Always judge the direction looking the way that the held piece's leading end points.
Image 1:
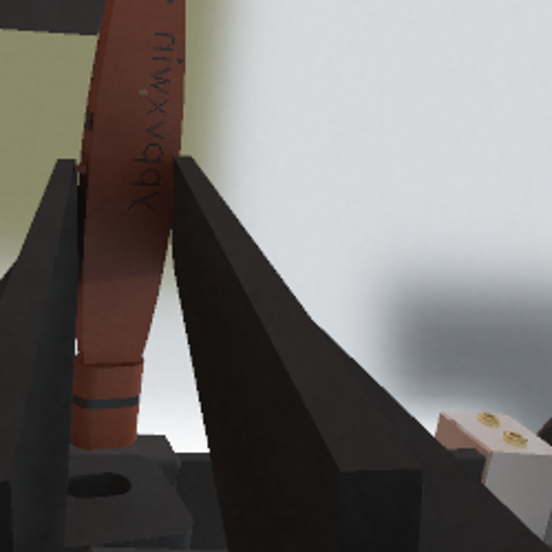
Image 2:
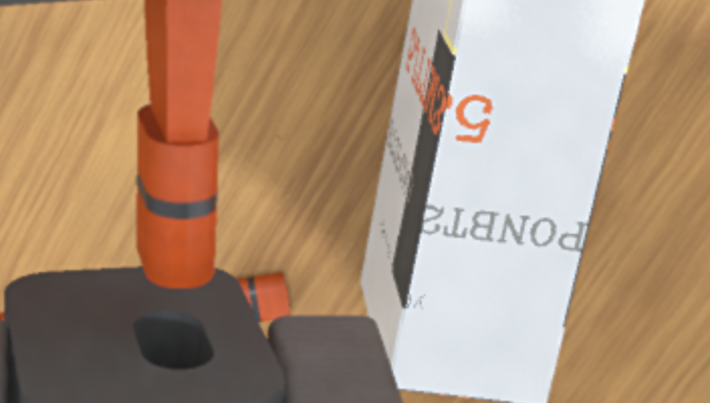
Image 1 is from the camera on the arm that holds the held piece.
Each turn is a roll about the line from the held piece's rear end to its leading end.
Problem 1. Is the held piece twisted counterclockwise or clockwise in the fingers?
counterclockwise

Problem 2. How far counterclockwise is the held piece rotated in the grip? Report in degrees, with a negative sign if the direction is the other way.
17
